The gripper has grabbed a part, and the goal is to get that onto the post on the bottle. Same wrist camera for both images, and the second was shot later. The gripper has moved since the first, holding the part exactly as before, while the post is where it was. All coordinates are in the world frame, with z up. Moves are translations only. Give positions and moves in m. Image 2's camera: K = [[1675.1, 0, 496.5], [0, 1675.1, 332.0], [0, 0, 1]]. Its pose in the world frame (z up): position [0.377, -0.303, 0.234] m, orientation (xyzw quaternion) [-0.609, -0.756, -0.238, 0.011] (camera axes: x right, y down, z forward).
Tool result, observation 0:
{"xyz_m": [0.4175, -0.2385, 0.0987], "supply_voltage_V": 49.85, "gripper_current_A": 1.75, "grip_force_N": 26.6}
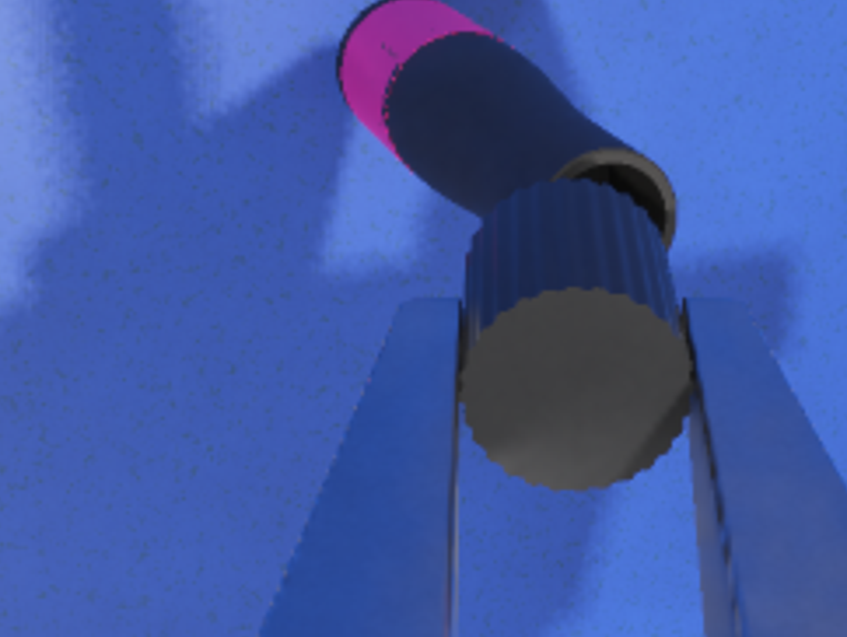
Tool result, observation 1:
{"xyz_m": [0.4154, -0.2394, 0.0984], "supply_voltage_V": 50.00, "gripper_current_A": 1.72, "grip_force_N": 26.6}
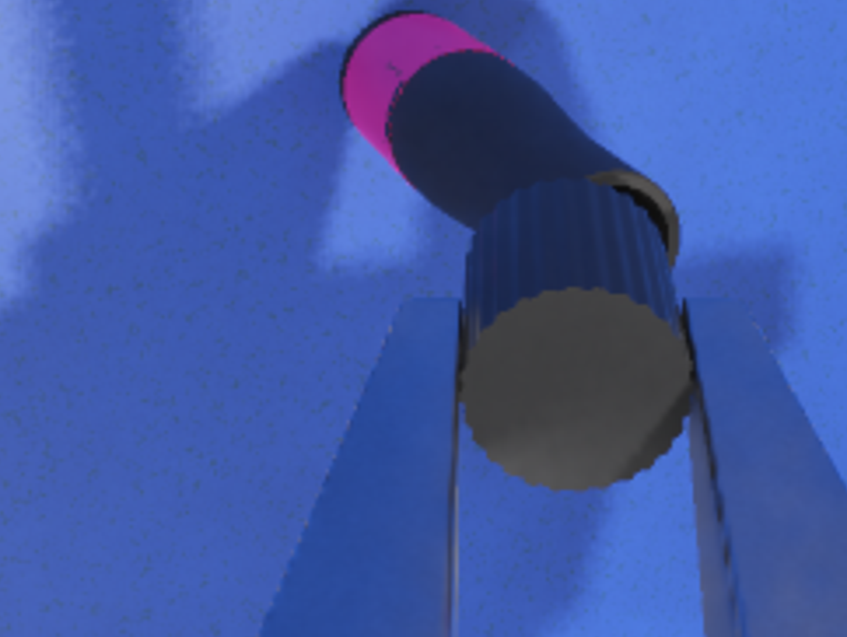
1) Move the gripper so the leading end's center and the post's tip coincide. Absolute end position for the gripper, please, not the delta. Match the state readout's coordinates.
[0.4133, -0.2328, 0.0929]

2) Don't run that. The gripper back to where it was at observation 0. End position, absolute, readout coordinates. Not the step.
[0.4175, -0.2385, 0.0987]

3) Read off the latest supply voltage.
50.00 V
